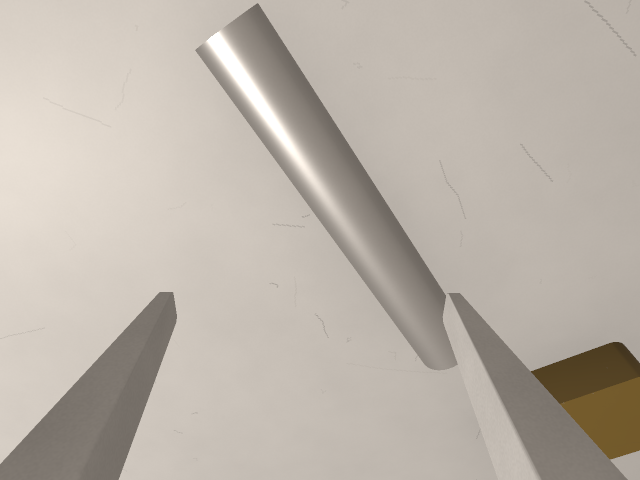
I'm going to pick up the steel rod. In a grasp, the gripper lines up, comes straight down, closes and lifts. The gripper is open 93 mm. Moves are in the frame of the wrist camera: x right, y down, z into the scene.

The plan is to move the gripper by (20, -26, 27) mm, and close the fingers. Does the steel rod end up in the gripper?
No
